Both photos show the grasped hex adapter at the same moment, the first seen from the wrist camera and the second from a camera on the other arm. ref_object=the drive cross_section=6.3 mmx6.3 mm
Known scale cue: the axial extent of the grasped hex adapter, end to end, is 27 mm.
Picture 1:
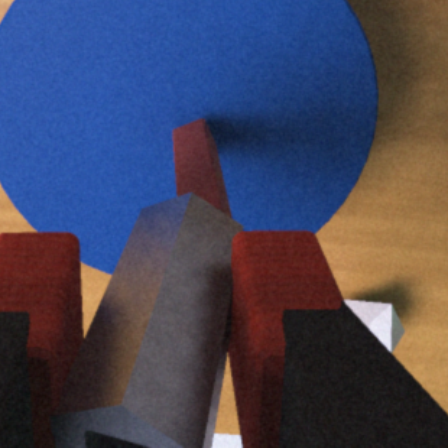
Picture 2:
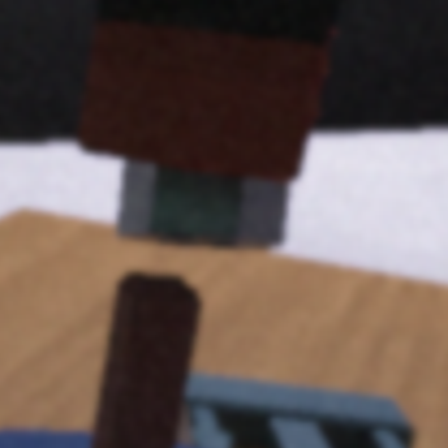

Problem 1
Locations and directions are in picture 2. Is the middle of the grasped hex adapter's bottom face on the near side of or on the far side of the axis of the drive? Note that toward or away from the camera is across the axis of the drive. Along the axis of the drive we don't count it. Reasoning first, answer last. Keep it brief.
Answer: Picture 2: leading end at (197, 243), drive at (161, 279)
Picture 1: leading end at (191, 239), drive at (209, 238)
Let g be the gap along the axis, d the offset away from picture 2's camera, and s the offset to the right in picture 2
s ≈ 2.5 mm
In picture 2 it looks 3.7 mm out along the axis: 0.97 g + 0.24 d = 3.7
In picture 1 it looks -2.2 mm across the axis (right is positive): -1.0 d + 0.07 s = -2.2
Solving: g = 3.2 mm, d = 2.4 mm
=> far side
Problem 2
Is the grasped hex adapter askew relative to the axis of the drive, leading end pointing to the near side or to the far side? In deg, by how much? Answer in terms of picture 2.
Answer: near side, 16 degrees
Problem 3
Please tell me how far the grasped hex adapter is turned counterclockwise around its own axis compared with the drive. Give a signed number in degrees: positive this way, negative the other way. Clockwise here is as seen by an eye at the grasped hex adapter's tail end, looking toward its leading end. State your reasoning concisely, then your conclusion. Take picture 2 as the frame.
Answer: Across its leading end, its midline runs from (119, 238) to (278, 248)
Matched to the drive, that would run from (122, 236) to (272, 250)
So it's rolled about 23° clockwise
=> -23
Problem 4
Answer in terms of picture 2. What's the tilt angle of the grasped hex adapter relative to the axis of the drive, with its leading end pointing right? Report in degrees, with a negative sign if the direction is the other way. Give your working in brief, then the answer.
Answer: Leading end at (197, 243)
10 mm back along its center line: (209, 130)
If it were straight, that would be at (218, 131)
The difference has a component of 8.8 px left
At about 11.65 px/mm, that's 8.8 / 11.65 = 0.8 mm
Its tail end leans asin(0.8 / 10) = 5° that way, so its leading end points right
=> +5
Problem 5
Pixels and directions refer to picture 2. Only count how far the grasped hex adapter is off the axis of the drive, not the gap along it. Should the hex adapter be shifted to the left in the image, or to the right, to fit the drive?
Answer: It should be shifted to the left.
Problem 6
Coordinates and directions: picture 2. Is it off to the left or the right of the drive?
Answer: right
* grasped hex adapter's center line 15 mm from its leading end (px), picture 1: (161, 342)
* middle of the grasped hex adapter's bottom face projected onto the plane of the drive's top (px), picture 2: (191, 277)
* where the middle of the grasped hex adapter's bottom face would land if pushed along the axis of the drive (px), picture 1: (190, 223)
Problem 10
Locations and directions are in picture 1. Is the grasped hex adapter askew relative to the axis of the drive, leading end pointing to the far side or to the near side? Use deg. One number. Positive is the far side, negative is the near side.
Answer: -4
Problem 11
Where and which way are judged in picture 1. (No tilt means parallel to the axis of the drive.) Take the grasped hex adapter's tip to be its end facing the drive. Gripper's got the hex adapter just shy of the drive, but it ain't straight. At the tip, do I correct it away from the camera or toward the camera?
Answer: Away
